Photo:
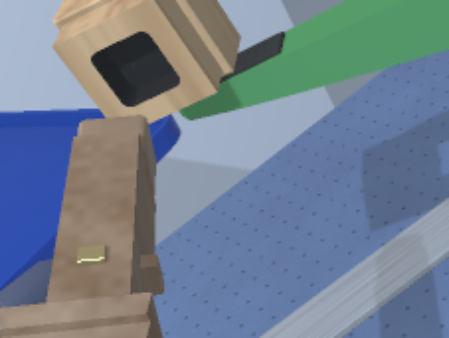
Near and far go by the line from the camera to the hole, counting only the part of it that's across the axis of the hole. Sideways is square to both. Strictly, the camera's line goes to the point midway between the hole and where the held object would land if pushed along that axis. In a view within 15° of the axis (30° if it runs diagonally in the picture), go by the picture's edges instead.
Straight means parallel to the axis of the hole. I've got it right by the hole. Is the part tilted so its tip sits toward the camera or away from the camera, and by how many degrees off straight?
Tip toward the camera, 3°

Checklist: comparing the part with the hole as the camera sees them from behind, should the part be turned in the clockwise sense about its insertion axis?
No

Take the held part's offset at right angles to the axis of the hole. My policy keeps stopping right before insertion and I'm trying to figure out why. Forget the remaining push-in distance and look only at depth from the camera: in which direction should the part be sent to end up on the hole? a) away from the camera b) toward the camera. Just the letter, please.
b

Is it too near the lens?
No

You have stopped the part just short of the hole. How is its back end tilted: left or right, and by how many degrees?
Right, 9°

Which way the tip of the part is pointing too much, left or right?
It points too much to the left.

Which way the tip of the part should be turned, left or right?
It should be turned to the right.

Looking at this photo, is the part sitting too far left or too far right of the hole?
It's sitting too far right.
